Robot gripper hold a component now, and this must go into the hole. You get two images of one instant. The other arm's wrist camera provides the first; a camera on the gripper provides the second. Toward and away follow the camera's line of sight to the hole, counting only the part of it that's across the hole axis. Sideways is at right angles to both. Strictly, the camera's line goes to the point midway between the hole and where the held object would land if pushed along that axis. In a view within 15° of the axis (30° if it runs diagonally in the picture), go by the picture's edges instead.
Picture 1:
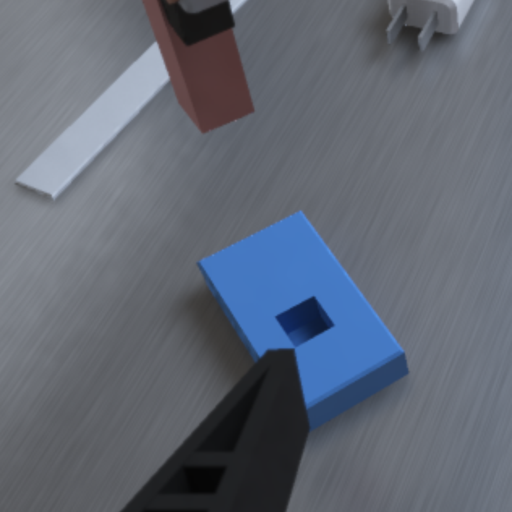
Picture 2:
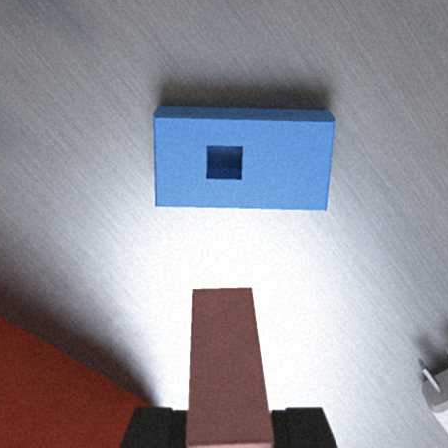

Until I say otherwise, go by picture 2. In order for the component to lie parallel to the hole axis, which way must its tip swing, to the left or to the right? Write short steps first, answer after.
Tip at (222, 310)
30 mm back along its center line: (228, 444)
If it were straight, that would be at (219, 436)
The difference has a component of 9.0 px to the right
At about 6.69 px/mm, that's 9.0 / 6.69 = 1.3 mm
Its back end leans asin(1.3 / 30) = 2° that way, so its tip points to the left
So: Right
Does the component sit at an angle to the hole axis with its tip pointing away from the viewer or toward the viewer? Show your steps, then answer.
Tip at (222, 310)
30 mm back along its center line: (228, 444)
If it were straight, that would be at (219, 436)
The difference has a component of 7.7 px away from the viewer
At about 5.03 px/mm, that's 7.7 / 5.03 = 1.5 mm
Its back end leans asin(1.5 / 30) = 3° that way, so its tip points toward the viewer
So: Toward
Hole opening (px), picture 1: (304, 321)
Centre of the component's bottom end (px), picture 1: (217, 108)
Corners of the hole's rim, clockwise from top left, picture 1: (274, 316), (314, 295), (335, 325), (295, 347)
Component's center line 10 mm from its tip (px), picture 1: (205, 71)
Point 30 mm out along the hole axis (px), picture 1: (283, 261)
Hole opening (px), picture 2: (224, 163)
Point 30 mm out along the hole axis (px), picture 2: (223, 198)
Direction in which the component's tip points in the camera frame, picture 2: [-0.04, -0.39, 0.92]
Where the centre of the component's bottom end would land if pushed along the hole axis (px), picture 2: (225, 157)
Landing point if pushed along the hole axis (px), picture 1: (297, 324)
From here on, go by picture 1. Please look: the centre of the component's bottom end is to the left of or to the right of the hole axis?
Left
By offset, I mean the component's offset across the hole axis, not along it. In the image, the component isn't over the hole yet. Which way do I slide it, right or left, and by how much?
Right, 2.3 mm
